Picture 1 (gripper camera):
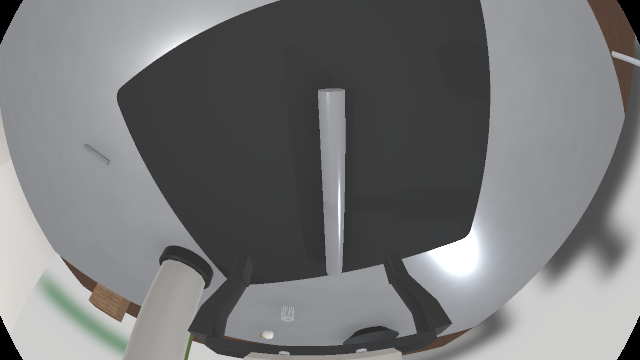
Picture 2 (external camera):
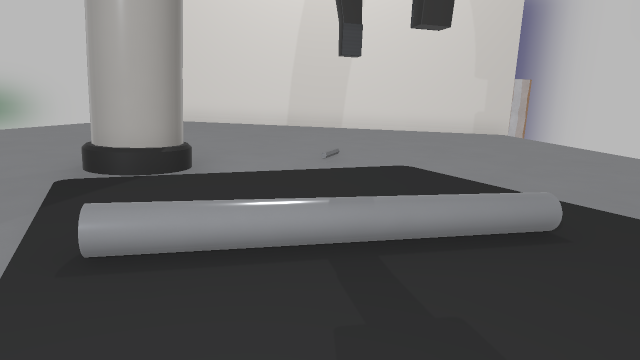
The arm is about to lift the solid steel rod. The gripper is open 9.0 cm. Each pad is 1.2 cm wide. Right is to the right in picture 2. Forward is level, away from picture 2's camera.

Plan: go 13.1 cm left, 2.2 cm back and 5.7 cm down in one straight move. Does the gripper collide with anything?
No.
